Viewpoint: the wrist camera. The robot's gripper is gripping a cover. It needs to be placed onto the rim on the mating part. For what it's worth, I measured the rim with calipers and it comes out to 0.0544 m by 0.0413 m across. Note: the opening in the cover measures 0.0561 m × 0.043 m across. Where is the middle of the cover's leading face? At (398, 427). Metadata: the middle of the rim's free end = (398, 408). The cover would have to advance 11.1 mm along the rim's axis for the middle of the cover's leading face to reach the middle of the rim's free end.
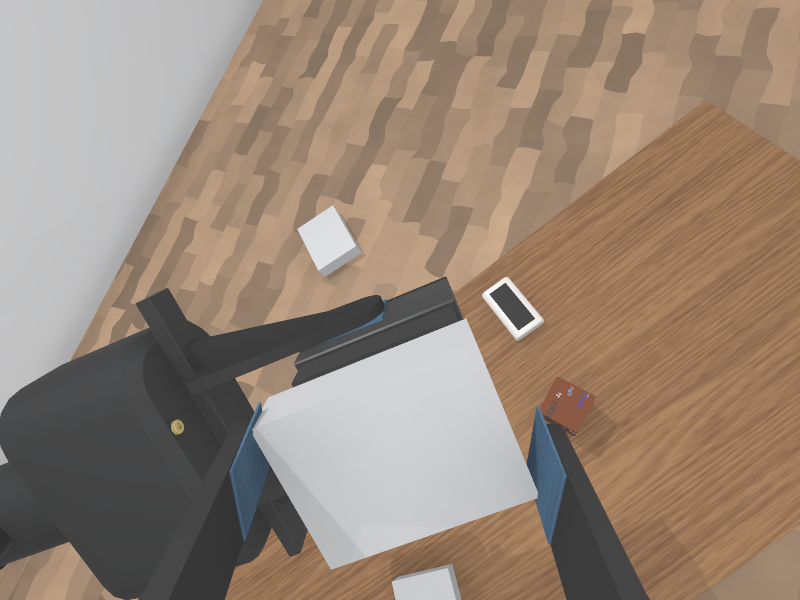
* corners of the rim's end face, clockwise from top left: (291, 383), (455, 318), (503, 431), (347, 488)
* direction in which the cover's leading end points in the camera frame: [0.01, -0.27, 0.96]
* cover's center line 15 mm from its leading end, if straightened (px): (397, 459)
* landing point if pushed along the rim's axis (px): (398, 408)
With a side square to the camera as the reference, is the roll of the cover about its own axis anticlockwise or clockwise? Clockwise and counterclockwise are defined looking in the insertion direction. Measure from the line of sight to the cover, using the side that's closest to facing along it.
anticlockwise
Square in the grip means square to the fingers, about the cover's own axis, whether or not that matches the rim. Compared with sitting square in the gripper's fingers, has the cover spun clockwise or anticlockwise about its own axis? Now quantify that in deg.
anticlockwise, 24°
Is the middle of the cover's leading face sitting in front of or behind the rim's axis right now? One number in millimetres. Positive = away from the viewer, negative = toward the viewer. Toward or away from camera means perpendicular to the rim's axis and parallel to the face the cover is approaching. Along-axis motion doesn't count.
0.0
